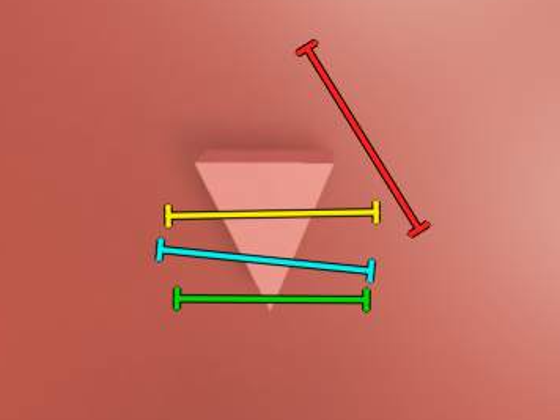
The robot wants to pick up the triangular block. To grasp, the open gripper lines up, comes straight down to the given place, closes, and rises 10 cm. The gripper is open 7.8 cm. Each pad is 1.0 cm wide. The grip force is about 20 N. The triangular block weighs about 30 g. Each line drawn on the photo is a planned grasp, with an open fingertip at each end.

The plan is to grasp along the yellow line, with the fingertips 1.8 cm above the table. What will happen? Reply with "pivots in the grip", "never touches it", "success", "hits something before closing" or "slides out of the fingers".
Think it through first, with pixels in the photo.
Open fingertips: (168, 215) and (376, 212)
Way in: clear.
The fingers overlap it by 0.5 cm from their tips.
Width at the pads: 3.5 cm
Once gripped, the pads press on it about 25° from head-on.
Weight: about 30 g
Center of mass: (269, 206), 0.1 cm horizontally from the middle of where it's gripped
The pads can hold that.
Answer: success
